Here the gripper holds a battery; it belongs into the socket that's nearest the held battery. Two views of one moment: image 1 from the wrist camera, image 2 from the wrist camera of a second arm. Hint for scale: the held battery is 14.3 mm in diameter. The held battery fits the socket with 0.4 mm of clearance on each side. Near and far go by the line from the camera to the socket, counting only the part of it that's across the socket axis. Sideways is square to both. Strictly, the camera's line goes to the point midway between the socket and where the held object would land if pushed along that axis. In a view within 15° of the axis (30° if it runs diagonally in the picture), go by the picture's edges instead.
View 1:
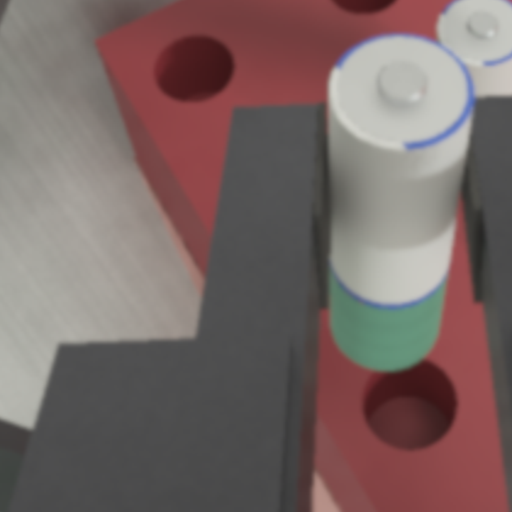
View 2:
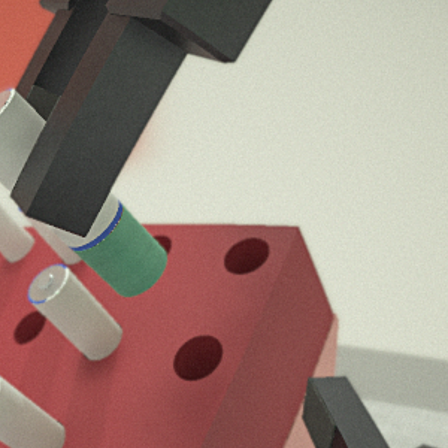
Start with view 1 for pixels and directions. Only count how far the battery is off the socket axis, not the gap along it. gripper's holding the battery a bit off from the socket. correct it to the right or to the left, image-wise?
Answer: to the right

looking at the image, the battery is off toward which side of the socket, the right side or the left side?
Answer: the left side

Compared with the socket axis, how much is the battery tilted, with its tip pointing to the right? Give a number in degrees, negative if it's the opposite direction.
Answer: -2

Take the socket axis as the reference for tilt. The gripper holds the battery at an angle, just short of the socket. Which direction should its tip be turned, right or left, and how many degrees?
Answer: Right, 2 degrees

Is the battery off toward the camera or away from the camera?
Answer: toward the camera

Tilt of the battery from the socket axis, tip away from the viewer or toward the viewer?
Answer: toward
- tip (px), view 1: [384, 320]
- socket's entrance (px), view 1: [409, 402]
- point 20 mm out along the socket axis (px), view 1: [411, 357]
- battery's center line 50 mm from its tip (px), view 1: [401, 87]
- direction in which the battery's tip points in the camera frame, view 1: [-0.02, 0.62, 0.79]
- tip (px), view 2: [141, 272]
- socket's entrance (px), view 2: [197, 357]
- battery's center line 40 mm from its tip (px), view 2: [20, 150]
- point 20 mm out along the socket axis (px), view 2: [165, 315]
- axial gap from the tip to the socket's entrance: 38.2 mm
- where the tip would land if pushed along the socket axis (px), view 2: [208, 361]
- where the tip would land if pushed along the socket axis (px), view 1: [385, 412]
